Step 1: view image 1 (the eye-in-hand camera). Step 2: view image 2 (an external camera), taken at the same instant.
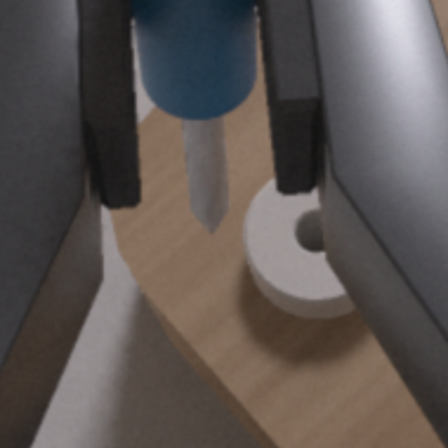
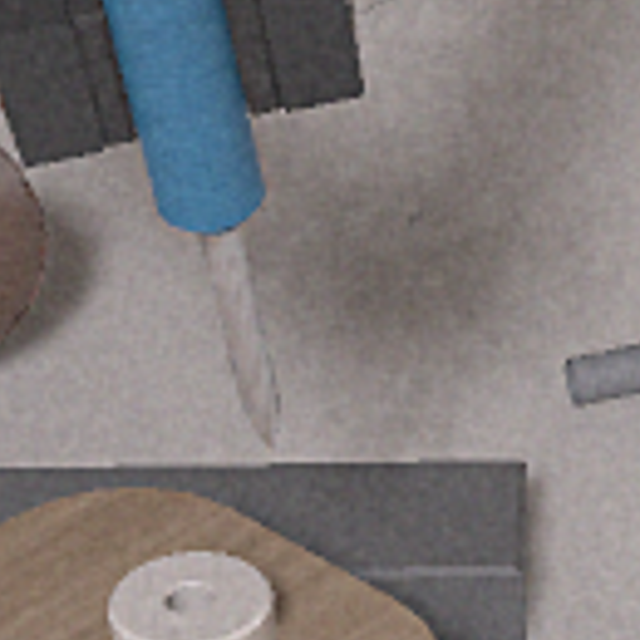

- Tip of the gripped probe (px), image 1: [211, 231]
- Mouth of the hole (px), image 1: [316, 231]
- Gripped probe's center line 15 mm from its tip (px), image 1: [203, 132]
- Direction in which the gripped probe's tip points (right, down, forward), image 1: [0.04, 0.53, 0.85]
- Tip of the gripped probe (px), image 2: [272, 448]
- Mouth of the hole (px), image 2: [189, 597]
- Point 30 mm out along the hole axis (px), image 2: [137, 242]
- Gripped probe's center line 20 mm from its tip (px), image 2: [219, 230]
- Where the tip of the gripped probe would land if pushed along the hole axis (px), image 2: [285, 563]
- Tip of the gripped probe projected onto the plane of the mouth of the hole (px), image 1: [227, 272]
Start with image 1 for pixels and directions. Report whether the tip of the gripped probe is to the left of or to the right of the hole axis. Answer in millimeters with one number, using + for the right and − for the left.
-8.0
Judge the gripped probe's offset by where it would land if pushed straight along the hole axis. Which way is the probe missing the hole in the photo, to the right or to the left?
It's missing it to the left.
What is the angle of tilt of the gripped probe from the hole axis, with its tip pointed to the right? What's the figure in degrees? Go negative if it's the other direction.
-6.9
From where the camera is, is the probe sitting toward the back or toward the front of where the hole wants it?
front
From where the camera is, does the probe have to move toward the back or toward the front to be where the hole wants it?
back
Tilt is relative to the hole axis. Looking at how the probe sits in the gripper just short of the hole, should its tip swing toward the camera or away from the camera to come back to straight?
Its tip should swing 6.2° away from the camera.
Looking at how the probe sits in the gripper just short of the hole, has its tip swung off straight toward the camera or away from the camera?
Its tip has swung 6.2° toward the camera.
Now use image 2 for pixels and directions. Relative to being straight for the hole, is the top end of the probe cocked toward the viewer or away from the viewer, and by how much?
Toward the viewer, 7.6°
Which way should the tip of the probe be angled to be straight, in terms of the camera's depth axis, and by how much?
Toward the camera, 7.6°
